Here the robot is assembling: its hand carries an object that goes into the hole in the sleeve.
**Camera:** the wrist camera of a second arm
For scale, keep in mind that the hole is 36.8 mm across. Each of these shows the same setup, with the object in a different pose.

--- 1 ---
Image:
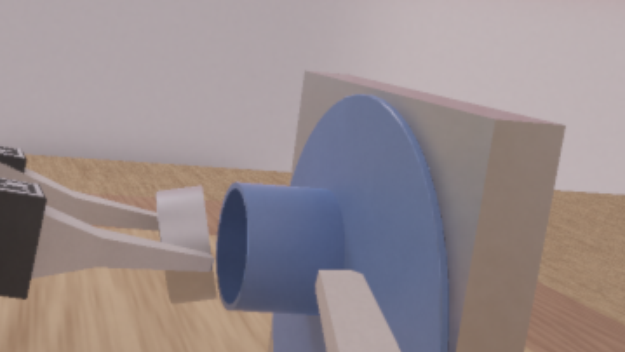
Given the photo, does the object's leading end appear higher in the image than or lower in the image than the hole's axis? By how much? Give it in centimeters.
Higher, 0.09 cm

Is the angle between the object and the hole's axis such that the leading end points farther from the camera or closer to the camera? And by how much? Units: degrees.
Closer, 13°
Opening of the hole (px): (231, 246)
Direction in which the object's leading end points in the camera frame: [0.99, -0.13, -0.09]
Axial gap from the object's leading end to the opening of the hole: 0.63 cm

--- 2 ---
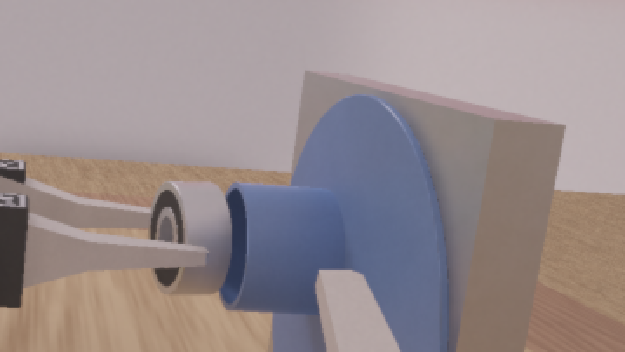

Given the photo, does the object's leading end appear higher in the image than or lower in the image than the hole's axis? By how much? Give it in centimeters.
Higher, 0.20 cm

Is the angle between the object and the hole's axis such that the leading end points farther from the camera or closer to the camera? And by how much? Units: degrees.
Farther, 9°
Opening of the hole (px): (231, 246)
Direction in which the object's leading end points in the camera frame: [0.96, 0.03, 0.29]
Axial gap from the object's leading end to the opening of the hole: 0.56 cm

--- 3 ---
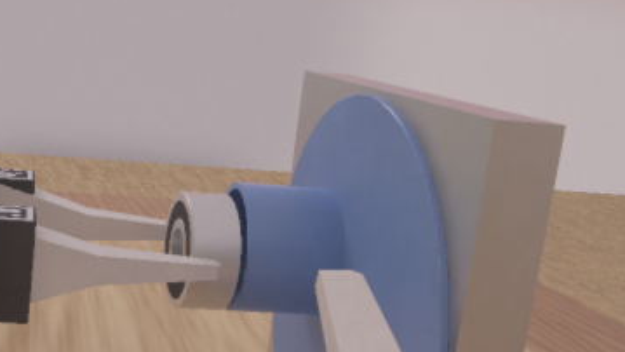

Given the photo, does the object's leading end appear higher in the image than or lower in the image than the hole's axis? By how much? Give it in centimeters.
Lower, 0.21 cm

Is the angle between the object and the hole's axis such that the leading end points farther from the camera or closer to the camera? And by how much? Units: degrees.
Farther, 3°
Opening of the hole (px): (231, 246)
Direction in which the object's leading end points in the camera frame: [0.98, 0.07, 0.19]
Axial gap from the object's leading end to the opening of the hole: 0.29 cm

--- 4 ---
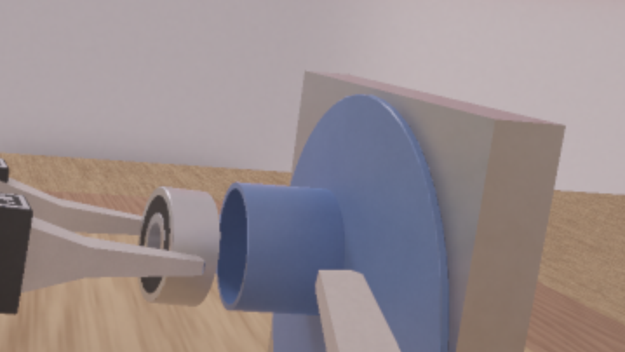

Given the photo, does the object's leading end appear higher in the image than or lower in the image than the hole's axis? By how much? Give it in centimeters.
Lower, 0.15 cm

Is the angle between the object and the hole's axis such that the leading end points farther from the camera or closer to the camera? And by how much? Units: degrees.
Farther, 8°
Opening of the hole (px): (231, 246)
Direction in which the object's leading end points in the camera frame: [0.96, 0.12, 0.25]
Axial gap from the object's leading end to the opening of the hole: 1.04 cm

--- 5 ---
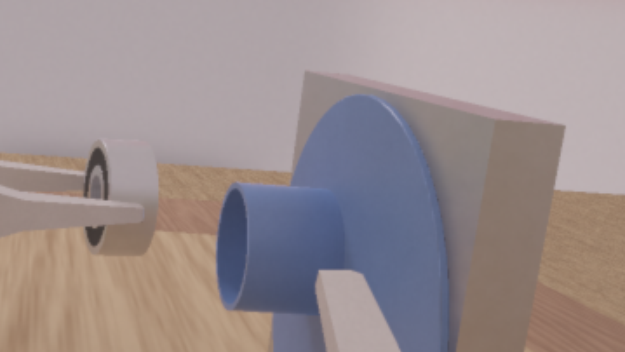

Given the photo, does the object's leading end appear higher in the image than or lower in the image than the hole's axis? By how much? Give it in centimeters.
Higher, 1.31 cm

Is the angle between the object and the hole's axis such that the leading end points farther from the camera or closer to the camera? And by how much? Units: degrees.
Farther, 8°
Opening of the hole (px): (231, 246)
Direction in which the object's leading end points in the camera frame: [0.96, 0.05, 0.27]
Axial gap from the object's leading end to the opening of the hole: 2.98 cm

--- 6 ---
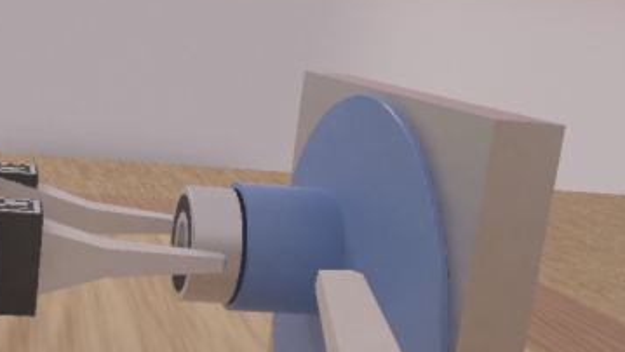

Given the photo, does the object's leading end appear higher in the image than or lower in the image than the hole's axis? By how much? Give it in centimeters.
0.00 cm

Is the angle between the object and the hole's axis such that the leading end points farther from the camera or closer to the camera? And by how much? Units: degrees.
0°
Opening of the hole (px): (231, 246)
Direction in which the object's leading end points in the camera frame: [0.99, 0.07, 0.13]
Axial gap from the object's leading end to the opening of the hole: 0.16 cm

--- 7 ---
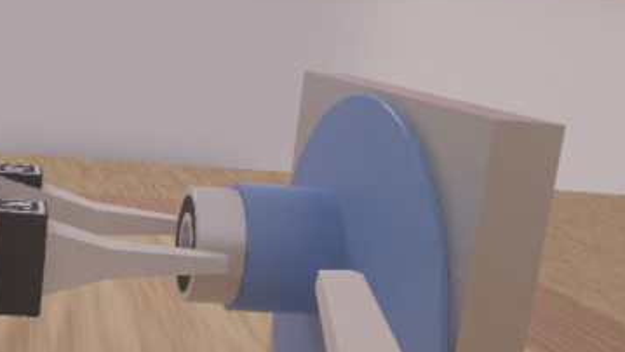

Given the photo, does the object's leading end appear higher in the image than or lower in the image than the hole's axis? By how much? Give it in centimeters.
Lower, 0.01 cm

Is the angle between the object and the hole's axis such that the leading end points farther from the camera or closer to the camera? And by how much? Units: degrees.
0°
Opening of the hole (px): (231, 246)
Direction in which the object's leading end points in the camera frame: [0.99, 0.07, 0.12]
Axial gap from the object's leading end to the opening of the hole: 0.02 cm

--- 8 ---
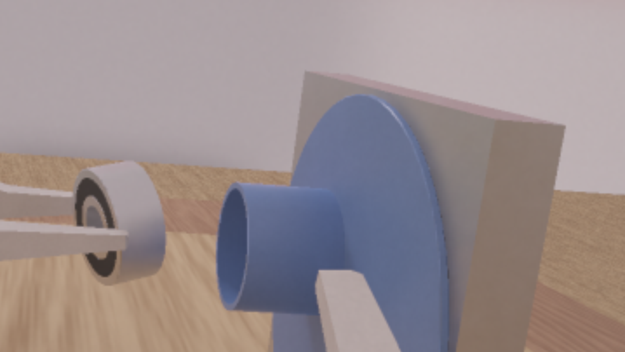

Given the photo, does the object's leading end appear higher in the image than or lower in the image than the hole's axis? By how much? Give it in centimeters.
Higher, 0.67 cm

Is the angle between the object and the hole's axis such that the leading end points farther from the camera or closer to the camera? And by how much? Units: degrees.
Farther, 16°
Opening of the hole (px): (231, 246)
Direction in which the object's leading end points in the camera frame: [0.90, -0.17, 0.40]
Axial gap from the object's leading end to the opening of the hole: 3.07 cm
